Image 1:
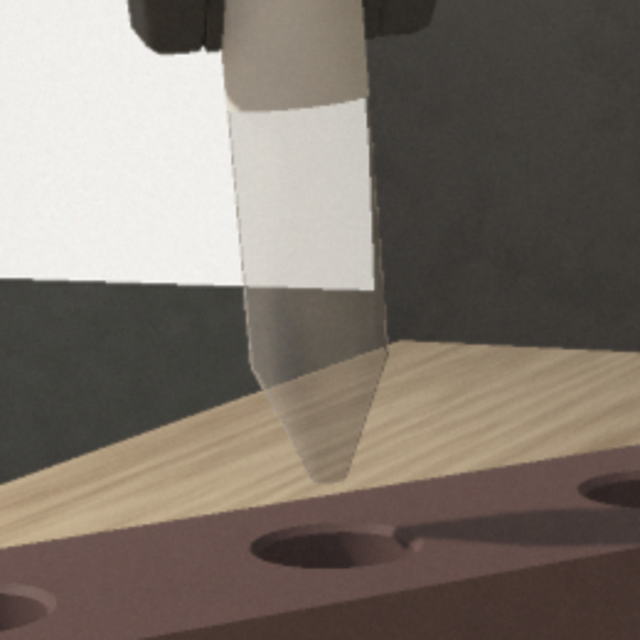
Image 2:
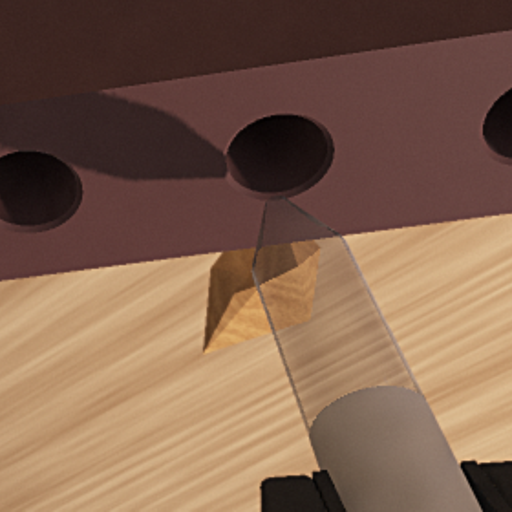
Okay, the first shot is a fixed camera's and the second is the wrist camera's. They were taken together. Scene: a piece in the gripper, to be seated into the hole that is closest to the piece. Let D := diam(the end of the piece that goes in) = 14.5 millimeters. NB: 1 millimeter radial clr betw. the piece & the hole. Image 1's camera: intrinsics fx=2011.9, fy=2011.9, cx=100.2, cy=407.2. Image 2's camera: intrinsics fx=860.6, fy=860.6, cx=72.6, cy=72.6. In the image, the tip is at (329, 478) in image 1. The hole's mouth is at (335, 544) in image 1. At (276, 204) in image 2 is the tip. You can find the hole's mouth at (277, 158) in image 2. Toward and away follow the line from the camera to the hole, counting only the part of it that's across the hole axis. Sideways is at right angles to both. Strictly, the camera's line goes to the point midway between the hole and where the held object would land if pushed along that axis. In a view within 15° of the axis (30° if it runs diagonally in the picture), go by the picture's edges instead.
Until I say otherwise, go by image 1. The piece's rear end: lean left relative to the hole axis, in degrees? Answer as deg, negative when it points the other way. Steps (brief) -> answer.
Tip at (329, 478)
30 mm back along its center line: (305, 201)
If it were straight, that would be at (317, 199)
The difference has a component of 11.9 px left
At about 9.67 px/mm, that's 11.9 / 9.67 = 1.2 mm
Its rear end leans asin(1.2 / 30) = 2° that way, so its tip points right
So: 2
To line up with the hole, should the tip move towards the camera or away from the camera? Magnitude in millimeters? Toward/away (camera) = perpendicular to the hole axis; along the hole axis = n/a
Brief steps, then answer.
Image 1: tip at (329, 478), hole at (335, 544)
Image 2: tip at (276, 204), hole at (277, 158)
Let g be the gap along the axis, d the offset away from image 1's camera, and s the offset to the right in image 1
s ≈ -0.4 mm
In image 1 it looks 7.1 mm out along the axis: 0.96 g + 0.27 d = 7.1
In image 2 it looks -2.7 mm across the axis (right is positive): -0.65 d - 0.76 s = -2.7
Solving: g = 6.1 mm, d = 4.6 mm
So: 4.6 mm towards
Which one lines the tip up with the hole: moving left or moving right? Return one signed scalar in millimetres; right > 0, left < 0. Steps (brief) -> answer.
Tip at (329, 478), hole at (335, 544)
Gap along the axis ≈ 6.1 mm
Pushed straight in, it lands at (331, 533)
Its miss has a component of 3.6 px left
Scale that way ≈ 9.44 px/mm
Offset = 3.6 / 9.44 = 0.4 mm
So: 0.4
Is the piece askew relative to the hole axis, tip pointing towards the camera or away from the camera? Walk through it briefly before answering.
If it were straight, the piece would be seen about 76° from end-on
It's seen about 74° from end-on
Its rear end leans 76 - 74 = 2° towards the camera, so its tip points away from the camera
So: away
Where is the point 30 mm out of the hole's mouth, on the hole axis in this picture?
(324, 262)
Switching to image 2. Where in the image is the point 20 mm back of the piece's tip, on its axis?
(315, 298)
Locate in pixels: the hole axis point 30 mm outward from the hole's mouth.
(328, 301)
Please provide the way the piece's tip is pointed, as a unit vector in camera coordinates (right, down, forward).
[-0.08, -0.53, 0.85]
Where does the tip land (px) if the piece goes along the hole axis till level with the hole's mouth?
(267, 179)
